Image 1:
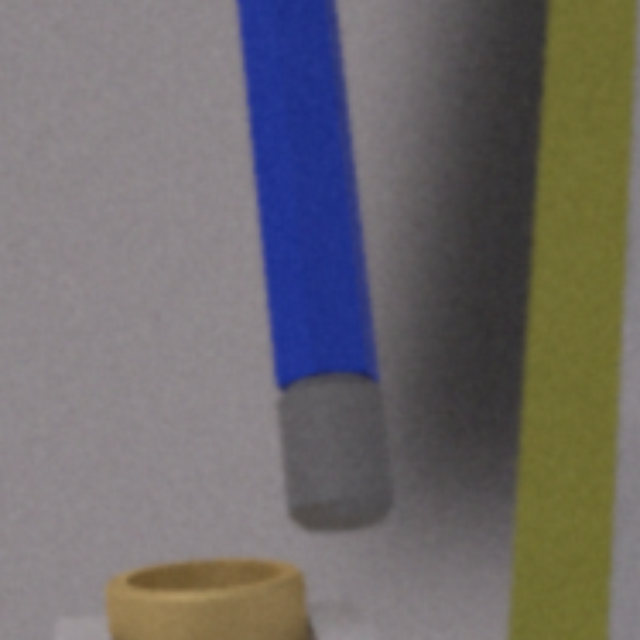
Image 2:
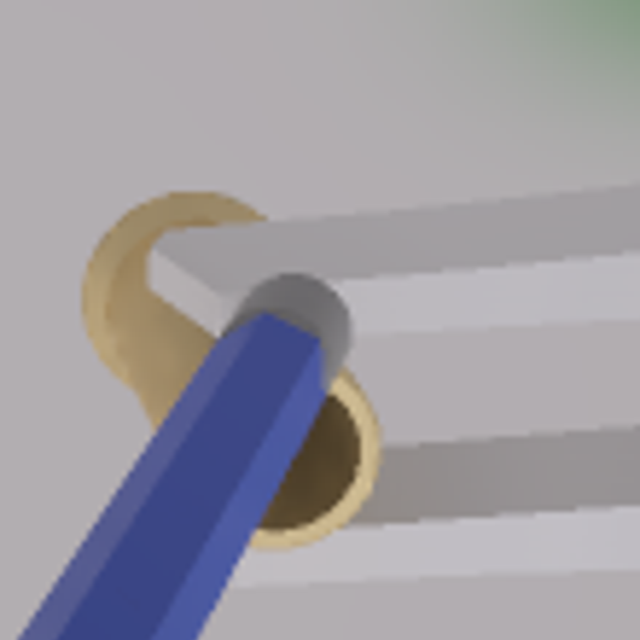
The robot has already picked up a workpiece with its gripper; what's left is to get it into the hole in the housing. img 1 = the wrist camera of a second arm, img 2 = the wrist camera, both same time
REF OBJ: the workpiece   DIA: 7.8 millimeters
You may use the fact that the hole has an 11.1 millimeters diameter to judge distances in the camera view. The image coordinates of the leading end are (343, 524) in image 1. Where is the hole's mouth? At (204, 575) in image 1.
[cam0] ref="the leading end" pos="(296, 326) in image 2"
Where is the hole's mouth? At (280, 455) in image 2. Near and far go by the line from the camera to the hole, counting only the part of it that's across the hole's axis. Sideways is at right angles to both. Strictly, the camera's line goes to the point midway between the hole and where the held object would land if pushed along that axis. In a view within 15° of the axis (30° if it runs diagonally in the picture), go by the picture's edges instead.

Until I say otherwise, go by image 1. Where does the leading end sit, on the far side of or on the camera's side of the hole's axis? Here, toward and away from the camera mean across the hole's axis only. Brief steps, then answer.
Image 1: leading end at (343, 524), hole at (204, 575)
Image 2: leading end at (296, 326), hole at (280, 455)
Let g be the gap along the axis, d the offset away from image 1's camera, and s the offset to the right in image 1
s ≈ 10.1 mm
In image 1 it looks 3.0 mm out along the axis: 0.98 g + 0.18 d - 0.01 s = 3.0
In image 2 it looks 5.2 mm across the axis (right is positive): -0.79 d + 0.61 s = 5.2
Solving: g = 2.9 mm, d = 1.2 mm
=> far side
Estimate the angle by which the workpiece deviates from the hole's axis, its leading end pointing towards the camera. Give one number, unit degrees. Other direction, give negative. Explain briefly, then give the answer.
If it were straight, the workpiece would be seen about 81° from end-on
It's seen about 101° from end-on
Its tail end leans 101 - 81 = 20° away from the camera, so its leading end points towards the camera
=> 20
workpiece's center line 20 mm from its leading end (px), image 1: (314, 258)
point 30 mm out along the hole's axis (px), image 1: (175, 146)
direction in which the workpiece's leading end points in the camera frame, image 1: [0.09, 0.97, -0.22]
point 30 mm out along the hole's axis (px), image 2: (376, 621)
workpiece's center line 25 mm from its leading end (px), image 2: (228, 441)
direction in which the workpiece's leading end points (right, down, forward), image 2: [0.28, -0.31, 0.91]
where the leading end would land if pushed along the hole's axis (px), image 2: (288, 313)
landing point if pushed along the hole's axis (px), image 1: (345, 563)
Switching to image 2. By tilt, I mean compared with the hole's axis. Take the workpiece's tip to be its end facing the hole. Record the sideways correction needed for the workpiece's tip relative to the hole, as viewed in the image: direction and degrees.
Left, 17°
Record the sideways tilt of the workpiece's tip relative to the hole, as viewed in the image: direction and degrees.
Right, 17°
